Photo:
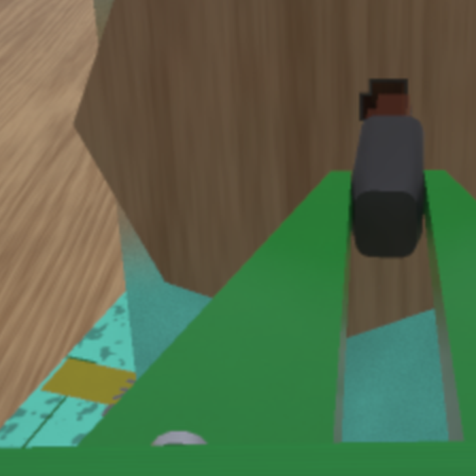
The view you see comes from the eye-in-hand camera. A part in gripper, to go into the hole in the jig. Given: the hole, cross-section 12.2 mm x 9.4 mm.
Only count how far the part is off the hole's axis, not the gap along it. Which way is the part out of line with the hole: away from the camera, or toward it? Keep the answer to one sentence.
It is out of line toward the camera.

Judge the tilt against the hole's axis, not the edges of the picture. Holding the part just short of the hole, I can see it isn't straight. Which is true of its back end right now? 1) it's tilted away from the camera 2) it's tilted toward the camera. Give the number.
2

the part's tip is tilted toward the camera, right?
no

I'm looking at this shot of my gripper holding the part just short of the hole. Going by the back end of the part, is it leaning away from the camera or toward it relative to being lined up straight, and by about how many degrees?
Toward the camera, 3°

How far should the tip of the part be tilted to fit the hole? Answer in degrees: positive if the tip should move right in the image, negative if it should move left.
-3°

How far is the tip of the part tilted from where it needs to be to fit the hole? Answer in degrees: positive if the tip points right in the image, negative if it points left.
+3°

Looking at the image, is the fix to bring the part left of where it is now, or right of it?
The fix is to bring it left.

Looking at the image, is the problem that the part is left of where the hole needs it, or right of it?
It's right of it.

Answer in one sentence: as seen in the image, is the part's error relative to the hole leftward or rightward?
Its error is rightward.
